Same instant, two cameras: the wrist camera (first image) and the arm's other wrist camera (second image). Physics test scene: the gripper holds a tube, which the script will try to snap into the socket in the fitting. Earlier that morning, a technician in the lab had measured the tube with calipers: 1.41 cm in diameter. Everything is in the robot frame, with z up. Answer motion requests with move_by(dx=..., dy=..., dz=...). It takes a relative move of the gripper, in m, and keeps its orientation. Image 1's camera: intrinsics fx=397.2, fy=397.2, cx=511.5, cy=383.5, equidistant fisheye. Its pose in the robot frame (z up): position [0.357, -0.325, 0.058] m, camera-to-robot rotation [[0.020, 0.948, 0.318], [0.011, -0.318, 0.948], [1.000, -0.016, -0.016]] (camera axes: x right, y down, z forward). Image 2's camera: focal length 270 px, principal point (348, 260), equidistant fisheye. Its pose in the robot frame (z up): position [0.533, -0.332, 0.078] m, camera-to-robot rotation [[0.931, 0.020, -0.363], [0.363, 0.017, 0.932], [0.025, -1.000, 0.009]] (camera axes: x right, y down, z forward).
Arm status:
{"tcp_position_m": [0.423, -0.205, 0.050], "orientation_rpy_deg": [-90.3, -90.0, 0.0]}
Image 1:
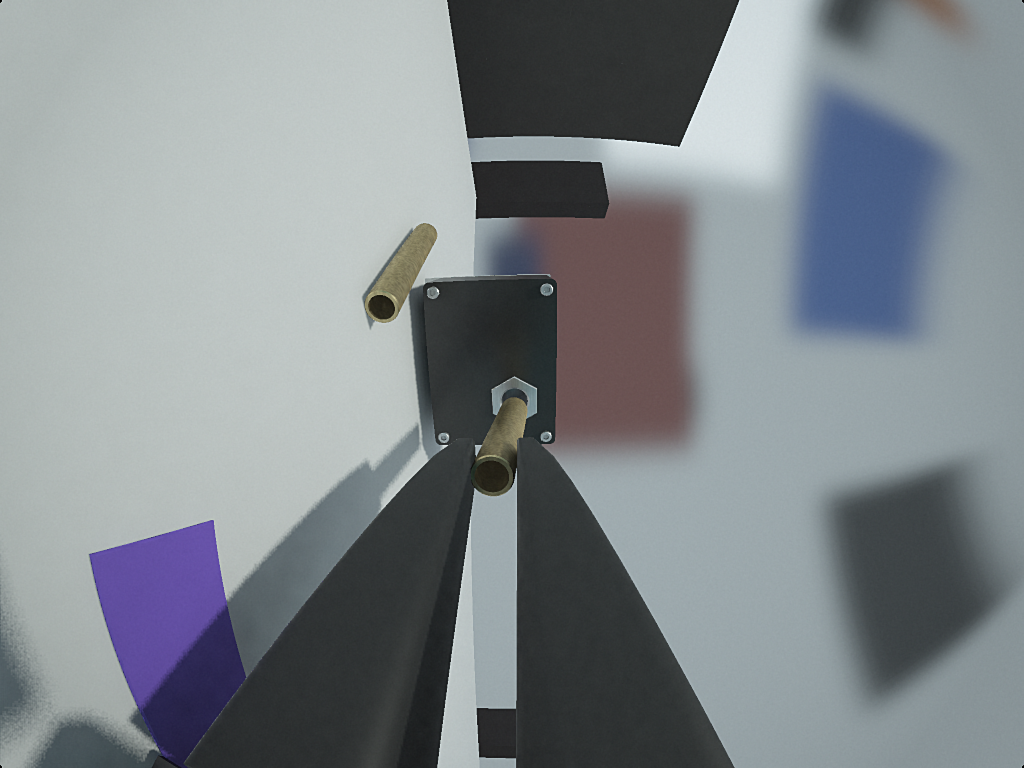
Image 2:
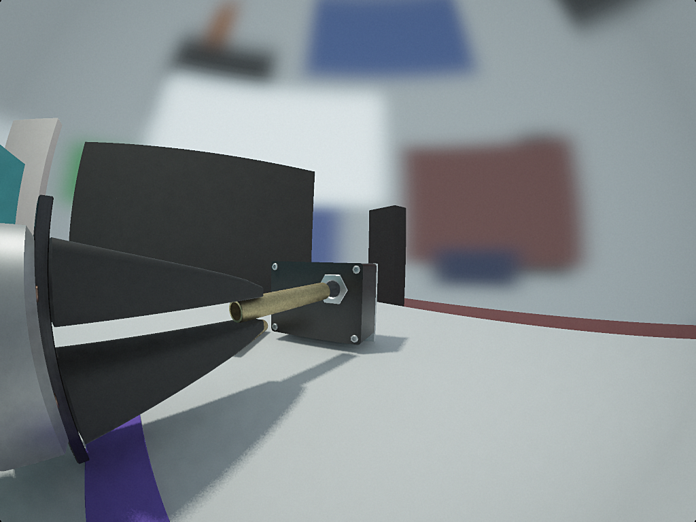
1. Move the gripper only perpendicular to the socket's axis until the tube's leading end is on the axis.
move_by(dx=0.001, dy=0.000, dz=0.000)
